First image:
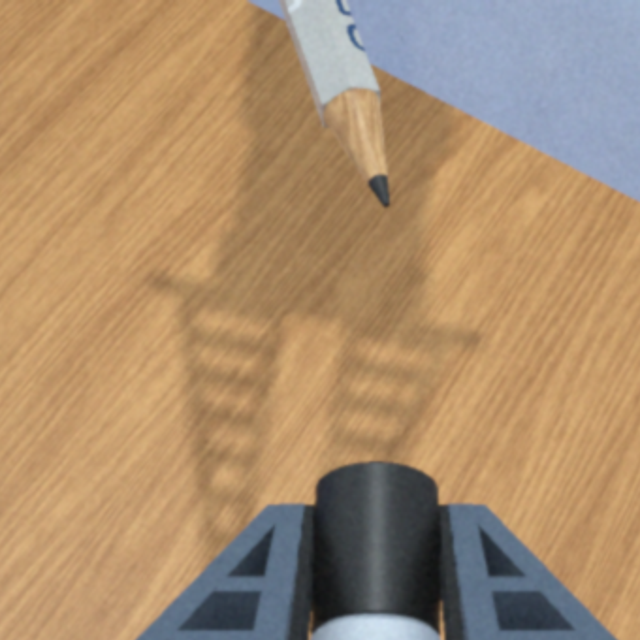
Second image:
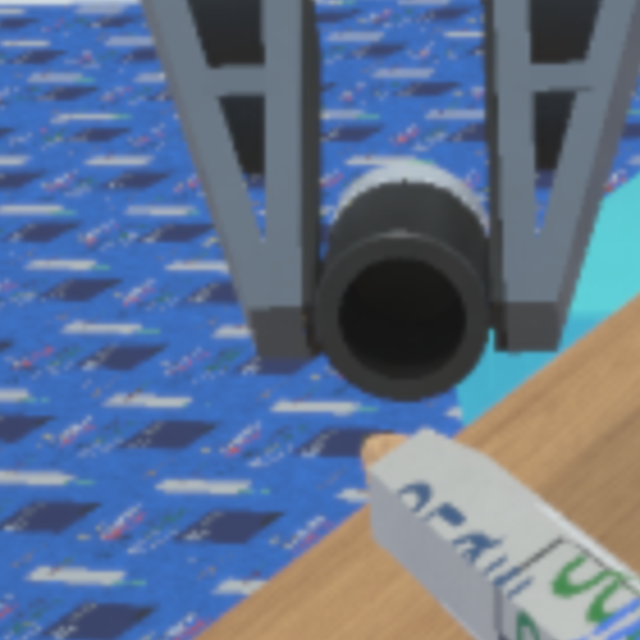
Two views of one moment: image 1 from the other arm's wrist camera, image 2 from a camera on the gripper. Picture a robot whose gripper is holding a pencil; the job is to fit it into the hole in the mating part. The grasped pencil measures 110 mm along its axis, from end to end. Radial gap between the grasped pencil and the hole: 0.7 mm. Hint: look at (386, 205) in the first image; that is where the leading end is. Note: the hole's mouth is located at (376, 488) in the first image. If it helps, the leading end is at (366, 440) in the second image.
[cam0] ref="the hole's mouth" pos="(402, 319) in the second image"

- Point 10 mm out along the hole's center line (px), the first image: (377, 424)
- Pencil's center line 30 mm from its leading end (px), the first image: (330, 52)
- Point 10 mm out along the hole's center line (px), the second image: (398, 349)
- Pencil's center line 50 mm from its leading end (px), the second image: (558, 609)
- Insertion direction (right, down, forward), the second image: [-0.11, -0.42, 0.90]
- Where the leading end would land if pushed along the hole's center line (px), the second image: (387, 287)
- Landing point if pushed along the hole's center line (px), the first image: (385, 478)
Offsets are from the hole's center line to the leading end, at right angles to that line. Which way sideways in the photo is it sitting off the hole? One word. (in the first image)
right
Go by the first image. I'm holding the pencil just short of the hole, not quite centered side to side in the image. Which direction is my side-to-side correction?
Leftward.
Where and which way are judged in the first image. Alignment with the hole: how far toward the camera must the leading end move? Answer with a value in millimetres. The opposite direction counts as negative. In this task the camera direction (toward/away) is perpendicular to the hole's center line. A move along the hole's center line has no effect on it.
-3
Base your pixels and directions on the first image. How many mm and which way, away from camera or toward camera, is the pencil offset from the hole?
3 mm toward the camera.
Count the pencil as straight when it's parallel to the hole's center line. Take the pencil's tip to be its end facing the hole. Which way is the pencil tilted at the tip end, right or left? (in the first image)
Right
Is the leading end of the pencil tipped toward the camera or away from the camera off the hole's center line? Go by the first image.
Away
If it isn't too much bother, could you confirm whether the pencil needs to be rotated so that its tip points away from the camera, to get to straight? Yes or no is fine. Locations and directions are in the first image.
No
